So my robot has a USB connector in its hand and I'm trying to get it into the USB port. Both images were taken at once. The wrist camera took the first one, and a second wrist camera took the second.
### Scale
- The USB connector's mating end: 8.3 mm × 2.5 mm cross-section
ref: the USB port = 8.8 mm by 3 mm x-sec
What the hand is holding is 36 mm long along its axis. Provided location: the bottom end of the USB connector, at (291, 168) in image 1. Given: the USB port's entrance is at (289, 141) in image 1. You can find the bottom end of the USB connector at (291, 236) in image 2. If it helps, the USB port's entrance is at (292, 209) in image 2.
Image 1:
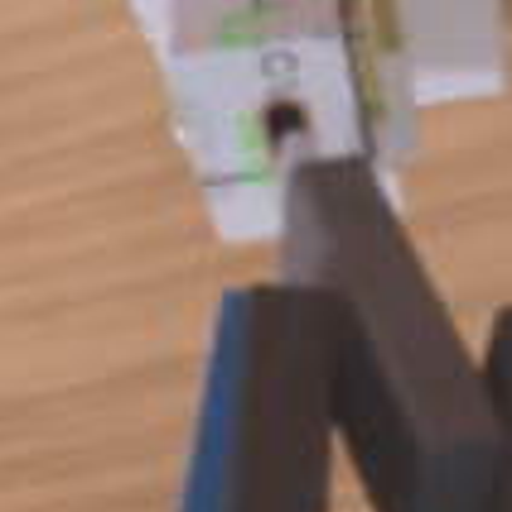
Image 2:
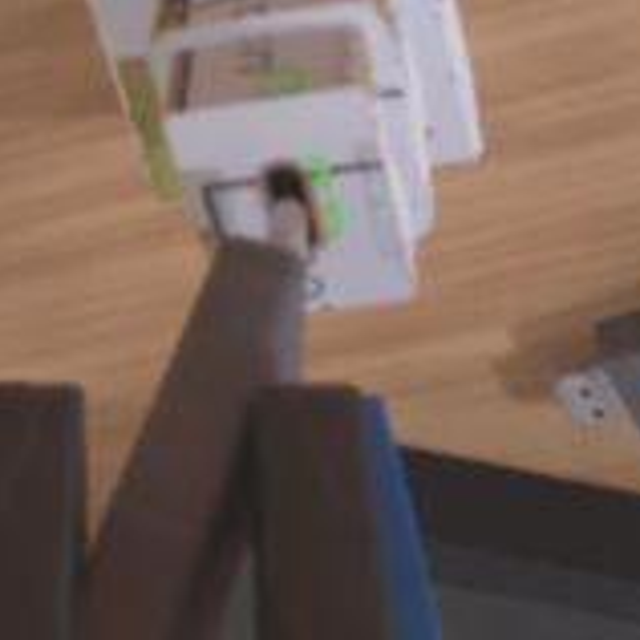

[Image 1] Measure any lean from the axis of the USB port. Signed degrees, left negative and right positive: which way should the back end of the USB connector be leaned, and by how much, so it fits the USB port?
-16°

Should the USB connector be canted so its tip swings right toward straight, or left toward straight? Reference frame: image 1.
Right

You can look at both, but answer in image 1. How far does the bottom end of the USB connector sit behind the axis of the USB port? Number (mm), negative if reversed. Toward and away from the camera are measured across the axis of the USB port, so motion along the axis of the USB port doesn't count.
0

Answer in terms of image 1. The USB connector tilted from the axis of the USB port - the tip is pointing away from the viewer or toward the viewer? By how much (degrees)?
2 degrees away

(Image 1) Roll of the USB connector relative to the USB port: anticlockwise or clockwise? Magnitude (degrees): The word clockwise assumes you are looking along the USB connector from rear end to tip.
15 degrees clockwise

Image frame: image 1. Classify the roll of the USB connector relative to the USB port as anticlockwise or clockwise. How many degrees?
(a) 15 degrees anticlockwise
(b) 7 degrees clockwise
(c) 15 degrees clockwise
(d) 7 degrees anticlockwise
c
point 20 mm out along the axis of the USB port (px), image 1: (298, 327)
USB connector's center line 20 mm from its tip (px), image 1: (374, 340)
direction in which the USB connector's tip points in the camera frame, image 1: [-0.31, -0.70, 0.64]
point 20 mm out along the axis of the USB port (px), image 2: (288, 425)
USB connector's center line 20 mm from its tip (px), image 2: (206, 462)
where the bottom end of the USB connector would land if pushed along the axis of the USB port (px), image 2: (291, 207)
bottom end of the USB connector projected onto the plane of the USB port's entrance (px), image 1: (290, 142)

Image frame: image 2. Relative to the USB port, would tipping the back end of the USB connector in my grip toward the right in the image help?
Yes

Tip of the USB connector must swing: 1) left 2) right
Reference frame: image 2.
1

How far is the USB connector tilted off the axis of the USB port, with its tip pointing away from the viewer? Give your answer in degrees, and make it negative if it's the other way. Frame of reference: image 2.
-4

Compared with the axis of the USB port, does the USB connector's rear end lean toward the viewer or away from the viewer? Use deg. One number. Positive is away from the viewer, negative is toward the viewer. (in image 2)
4
